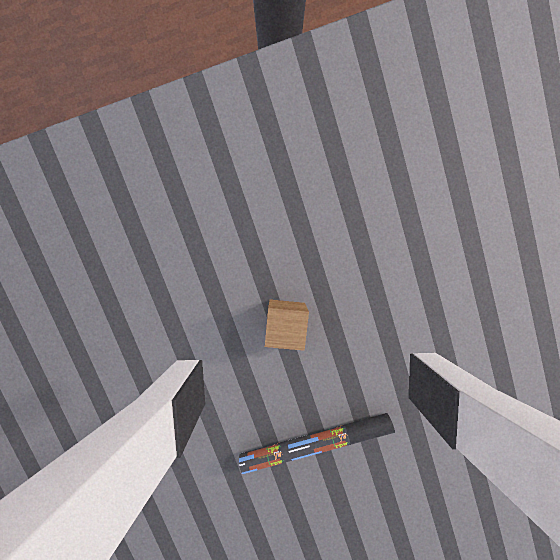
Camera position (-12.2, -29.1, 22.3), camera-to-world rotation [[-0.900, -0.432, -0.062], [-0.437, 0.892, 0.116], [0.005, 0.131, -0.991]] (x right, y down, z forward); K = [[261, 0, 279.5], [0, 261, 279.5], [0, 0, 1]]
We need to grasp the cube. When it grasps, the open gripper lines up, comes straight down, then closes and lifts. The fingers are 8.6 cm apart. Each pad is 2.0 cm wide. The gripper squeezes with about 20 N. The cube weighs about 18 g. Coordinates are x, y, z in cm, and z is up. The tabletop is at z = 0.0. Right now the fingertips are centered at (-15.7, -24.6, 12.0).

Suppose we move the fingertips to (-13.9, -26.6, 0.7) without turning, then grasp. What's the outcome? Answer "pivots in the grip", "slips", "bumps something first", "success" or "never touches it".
never touches it
